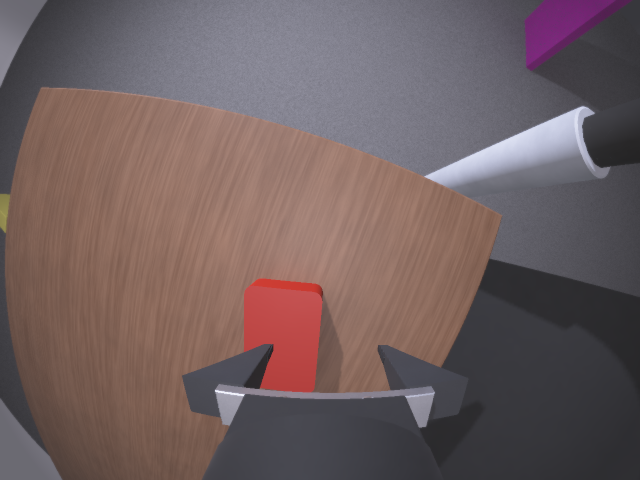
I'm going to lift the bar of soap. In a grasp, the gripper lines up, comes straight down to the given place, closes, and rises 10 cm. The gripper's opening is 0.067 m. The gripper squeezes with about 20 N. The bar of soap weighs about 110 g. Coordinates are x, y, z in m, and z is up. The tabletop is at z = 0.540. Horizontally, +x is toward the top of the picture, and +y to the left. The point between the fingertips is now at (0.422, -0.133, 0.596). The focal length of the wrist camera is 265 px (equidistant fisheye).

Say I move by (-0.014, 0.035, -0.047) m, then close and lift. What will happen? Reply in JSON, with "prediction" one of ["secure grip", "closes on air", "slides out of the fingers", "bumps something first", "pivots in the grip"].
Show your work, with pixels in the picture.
Open fingertips: (244, 333) and (323, 337)
Their height above the table: 0.009 m
Way in: clear.
The fingers overlap it by 0.017 m from their tips.
Width at the pads: 0.057 m
Once gripped, the pads press on it about 5° from head-on.
Weight: about 110 g
Center of mass: (282, 337), 0.001 m horizontally from the middle of where it's gripped
The pads can hold that.
Answer: {"prediction": "secure grip"}

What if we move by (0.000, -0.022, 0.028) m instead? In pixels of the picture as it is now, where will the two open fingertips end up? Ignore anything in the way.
(303, 370) and (423, 366)
